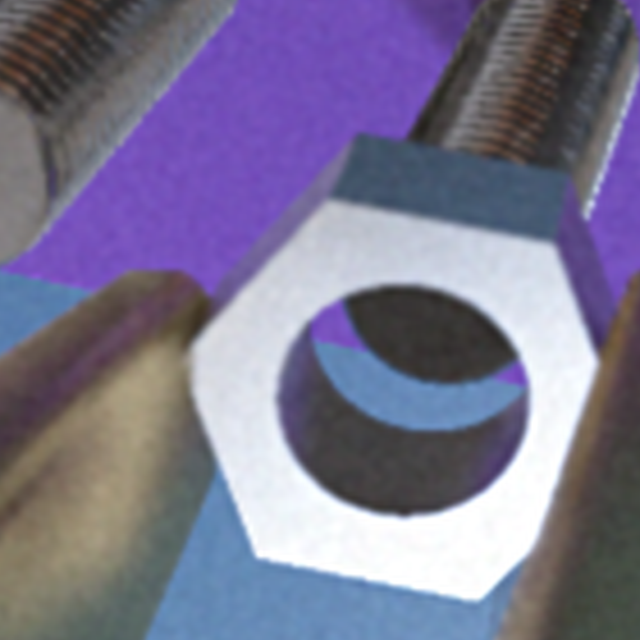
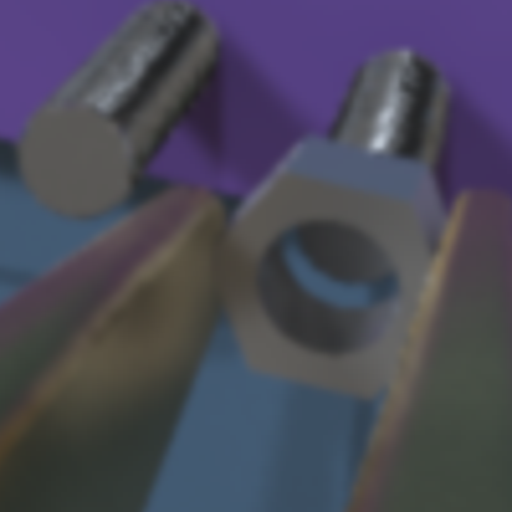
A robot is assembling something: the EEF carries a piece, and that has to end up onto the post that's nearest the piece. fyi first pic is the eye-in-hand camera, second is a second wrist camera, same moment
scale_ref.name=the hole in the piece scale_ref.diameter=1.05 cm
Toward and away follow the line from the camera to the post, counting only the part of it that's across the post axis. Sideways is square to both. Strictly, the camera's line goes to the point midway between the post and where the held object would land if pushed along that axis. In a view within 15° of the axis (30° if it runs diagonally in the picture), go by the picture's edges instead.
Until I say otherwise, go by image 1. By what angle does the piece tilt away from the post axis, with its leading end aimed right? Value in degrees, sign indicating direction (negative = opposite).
-3

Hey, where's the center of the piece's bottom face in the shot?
[430, 319]

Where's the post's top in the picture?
[444, 289]

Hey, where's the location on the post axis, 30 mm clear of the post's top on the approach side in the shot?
[290, 623]

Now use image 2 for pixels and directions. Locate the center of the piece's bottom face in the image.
[349, 244]

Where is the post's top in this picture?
[354, 229]

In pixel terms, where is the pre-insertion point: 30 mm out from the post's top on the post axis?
[296, 403]

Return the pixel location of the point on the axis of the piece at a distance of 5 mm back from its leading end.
[337, 269]

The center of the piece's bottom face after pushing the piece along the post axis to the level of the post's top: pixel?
[355, 229]

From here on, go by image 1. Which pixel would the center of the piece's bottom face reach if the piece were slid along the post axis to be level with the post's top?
[443, 290]
